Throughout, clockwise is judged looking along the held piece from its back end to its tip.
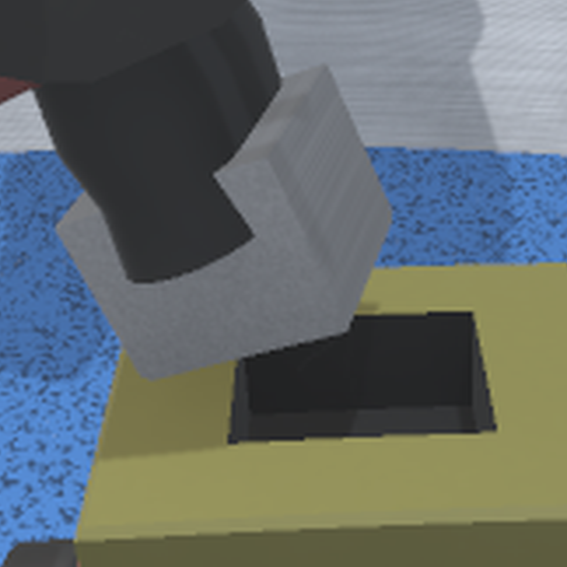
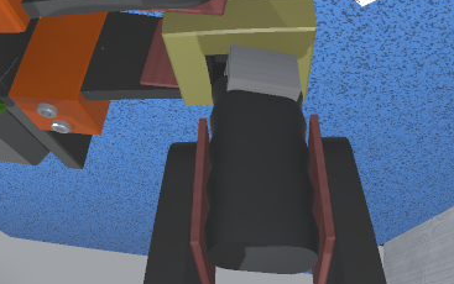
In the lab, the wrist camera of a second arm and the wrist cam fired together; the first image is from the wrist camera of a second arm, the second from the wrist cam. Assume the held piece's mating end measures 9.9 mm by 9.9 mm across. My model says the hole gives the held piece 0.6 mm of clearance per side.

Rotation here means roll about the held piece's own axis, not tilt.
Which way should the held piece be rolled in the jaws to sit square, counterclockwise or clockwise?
Counterclockwise
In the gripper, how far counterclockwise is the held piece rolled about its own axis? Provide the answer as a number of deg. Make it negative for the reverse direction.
-14
